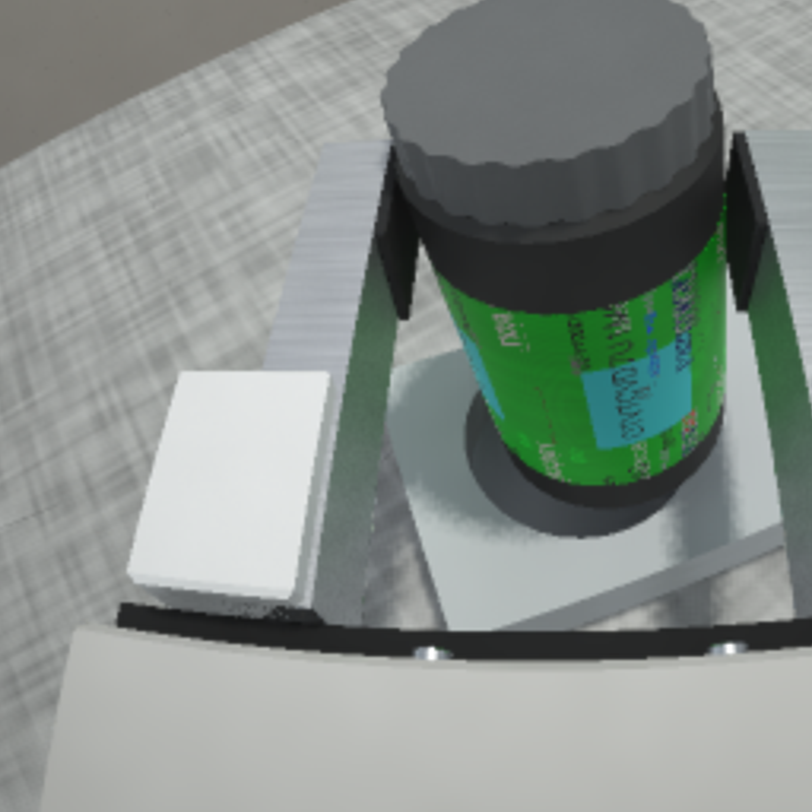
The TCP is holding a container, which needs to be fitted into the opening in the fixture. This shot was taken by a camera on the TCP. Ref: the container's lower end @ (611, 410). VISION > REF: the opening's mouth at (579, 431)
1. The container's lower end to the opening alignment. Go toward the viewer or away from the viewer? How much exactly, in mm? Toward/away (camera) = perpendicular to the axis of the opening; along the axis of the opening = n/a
4.3 mm toward

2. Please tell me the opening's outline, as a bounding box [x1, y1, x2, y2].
[464, 338, 694, 538]

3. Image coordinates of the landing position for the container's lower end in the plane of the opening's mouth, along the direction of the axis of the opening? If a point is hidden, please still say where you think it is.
(610, 419)

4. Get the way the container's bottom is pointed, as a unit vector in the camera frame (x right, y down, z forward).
[0.18, 0.67, 0.72]

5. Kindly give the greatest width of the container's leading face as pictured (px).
208

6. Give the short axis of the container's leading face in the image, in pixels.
173

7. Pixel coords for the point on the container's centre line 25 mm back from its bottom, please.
(601, 354)

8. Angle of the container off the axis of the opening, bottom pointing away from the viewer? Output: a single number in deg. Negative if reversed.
-1

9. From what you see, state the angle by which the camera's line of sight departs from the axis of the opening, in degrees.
29

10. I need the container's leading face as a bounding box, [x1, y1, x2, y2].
[509, 329, 715, 504]

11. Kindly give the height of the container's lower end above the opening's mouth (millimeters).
4.4
